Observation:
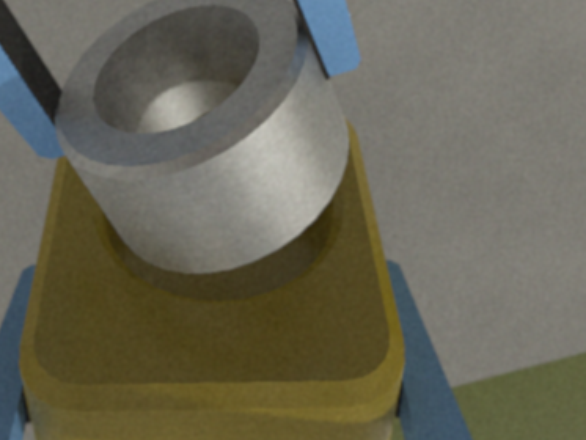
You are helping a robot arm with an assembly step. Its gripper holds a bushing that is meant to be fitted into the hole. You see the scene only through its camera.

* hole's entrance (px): x=218, y=194
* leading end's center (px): x=227, y=161
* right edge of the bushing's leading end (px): x=347, y=130
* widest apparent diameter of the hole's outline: 232 px
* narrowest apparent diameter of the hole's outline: 177 px
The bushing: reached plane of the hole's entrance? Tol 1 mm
no
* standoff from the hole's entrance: 11.7 mm
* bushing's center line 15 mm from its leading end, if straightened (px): x=227, y=74
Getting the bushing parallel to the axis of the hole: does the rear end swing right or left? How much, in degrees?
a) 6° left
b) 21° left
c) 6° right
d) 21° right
d
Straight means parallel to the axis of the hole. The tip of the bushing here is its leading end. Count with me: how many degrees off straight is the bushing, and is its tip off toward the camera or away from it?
2 degrees, away from the camera.
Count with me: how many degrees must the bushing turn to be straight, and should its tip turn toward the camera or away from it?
2 degrees, toward the camera.
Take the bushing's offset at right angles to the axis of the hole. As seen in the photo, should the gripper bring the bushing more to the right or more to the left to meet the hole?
It should bring it more to the left.
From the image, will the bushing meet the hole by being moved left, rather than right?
Yes
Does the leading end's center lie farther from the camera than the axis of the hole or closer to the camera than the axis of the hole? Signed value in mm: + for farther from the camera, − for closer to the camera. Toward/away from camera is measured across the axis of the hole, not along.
-5.1
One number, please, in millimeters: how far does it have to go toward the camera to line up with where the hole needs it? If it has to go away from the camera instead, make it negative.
-5.1 mm
